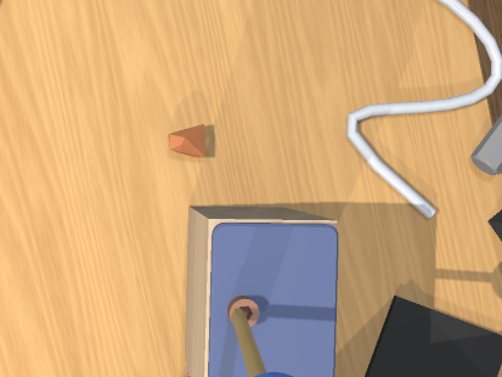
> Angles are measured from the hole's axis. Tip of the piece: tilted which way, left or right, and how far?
3.5° to the right
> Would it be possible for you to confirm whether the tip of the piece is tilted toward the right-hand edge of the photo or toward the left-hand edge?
It is tilted toward the right-hand edge.
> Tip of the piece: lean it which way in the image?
Left
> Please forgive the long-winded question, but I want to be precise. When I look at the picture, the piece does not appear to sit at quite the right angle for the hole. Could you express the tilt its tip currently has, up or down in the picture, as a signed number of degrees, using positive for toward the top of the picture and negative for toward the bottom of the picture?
+3.3°
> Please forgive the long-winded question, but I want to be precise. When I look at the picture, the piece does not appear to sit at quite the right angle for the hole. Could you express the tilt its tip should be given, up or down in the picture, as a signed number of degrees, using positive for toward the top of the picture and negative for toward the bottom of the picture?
-3.3°
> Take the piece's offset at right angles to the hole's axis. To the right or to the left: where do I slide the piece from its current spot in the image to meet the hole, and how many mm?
To the right, 2.5 mm
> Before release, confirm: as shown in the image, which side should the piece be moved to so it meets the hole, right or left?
Right
